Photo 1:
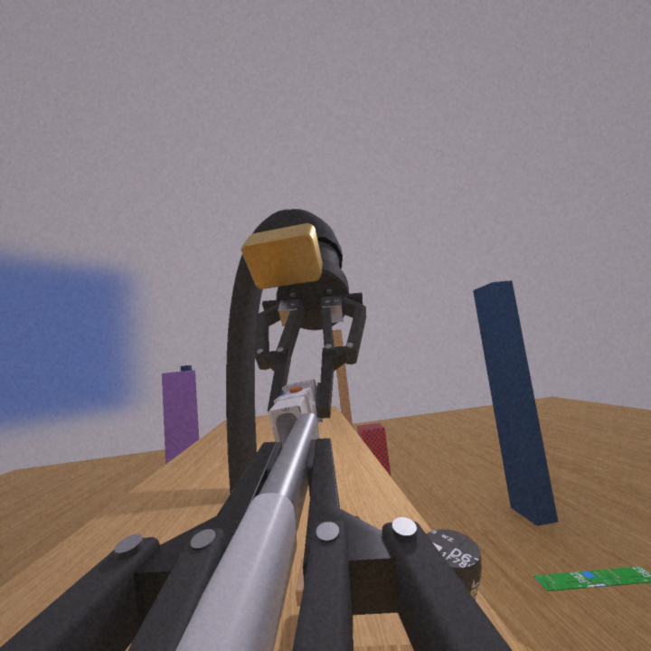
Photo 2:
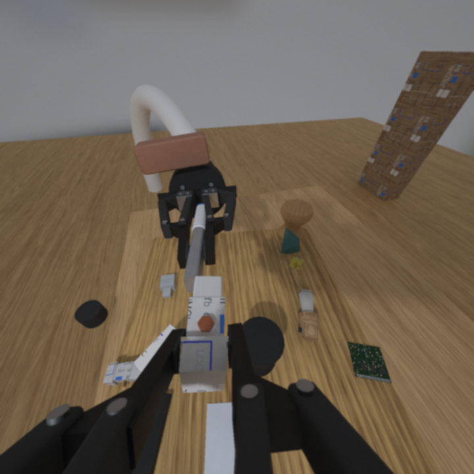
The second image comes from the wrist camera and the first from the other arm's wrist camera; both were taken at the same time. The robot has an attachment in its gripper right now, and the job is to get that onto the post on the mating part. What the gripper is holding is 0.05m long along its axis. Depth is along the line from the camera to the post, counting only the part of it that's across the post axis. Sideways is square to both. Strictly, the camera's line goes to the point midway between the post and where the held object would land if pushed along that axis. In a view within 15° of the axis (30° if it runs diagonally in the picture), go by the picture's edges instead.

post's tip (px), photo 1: [308, 429]
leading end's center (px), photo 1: [288, 430]
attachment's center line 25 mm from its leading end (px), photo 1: [298, 411]
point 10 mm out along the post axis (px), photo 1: [311, 421]
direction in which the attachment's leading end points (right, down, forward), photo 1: [-0.09, 0.05, -0.99]
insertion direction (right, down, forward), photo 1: [-0.09, 0.05, -0.99]
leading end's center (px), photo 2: [208, 288]
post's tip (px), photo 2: [192, 284]
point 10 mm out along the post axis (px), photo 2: [190, 298]
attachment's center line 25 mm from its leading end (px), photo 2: [206, 325]
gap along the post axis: 2.8 mm
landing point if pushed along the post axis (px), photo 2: [208, 284]
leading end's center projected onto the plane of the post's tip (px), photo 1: [287, 432]
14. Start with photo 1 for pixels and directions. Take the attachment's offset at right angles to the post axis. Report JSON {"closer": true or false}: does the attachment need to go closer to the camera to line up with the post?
{"closer": true}
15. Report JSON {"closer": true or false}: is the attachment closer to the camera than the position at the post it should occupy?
{"closer": false}
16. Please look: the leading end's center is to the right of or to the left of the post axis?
left
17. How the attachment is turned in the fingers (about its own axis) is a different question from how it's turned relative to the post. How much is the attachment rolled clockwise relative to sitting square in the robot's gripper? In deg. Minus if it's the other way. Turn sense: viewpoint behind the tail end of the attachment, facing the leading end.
+8
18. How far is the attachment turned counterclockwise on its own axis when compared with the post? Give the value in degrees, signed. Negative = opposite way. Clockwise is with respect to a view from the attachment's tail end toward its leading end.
-8
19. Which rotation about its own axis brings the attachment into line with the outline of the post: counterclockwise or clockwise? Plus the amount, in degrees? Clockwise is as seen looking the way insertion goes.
8° counterclockwise
